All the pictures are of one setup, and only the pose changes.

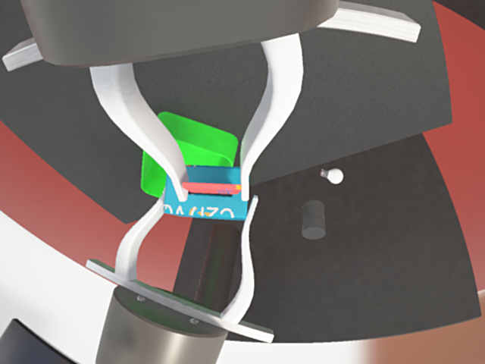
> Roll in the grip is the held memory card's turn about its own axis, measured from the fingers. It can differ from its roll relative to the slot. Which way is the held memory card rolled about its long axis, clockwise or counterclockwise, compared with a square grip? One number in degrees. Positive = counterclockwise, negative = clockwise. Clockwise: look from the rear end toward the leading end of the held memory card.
-3
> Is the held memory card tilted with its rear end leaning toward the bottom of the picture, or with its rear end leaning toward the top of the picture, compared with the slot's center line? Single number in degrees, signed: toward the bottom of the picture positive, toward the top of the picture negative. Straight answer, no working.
+4
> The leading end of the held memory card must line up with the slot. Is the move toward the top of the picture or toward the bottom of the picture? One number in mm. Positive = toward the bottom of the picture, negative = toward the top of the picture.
-0.1

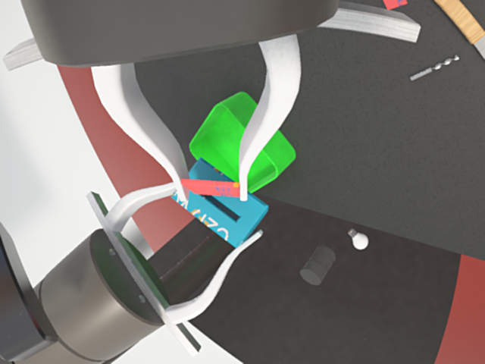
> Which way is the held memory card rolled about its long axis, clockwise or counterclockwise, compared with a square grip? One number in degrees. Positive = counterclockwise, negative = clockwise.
-5
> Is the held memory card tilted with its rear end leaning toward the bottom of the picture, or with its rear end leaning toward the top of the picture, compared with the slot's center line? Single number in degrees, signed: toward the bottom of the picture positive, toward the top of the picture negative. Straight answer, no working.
0
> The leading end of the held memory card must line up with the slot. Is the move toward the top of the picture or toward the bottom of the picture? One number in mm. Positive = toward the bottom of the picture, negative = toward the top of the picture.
+5.6

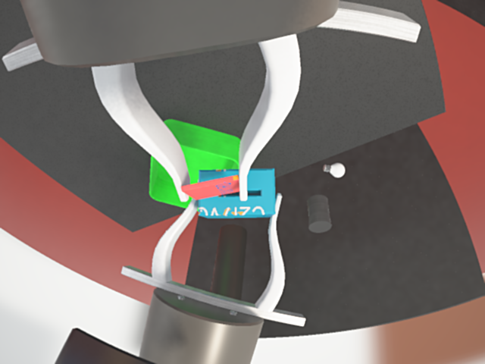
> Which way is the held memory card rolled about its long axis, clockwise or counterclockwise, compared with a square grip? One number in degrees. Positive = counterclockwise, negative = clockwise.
+10
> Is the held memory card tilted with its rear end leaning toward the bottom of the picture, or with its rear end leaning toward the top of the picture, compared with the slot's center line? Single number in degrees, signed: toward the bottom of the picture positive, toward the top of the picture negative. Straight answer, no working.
0
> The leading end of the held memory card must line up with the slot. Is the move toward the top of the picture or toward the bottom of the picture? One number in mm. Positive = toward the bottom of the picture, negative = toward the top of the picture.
-2.7

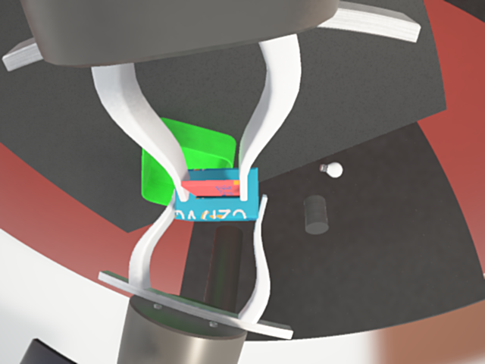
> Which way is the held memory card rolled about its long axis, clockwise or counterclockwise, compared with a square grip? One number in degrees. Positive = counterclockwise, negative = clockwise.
0
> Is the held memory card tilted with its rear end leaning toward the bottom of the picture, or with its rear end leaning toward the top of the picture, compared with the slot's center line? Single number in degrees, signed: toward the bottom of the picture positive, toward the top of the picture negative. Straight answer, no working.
0
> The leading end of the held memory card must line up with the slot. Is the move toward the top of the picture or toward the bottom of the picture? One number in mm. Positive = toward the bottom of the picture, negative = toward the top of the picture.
0.0
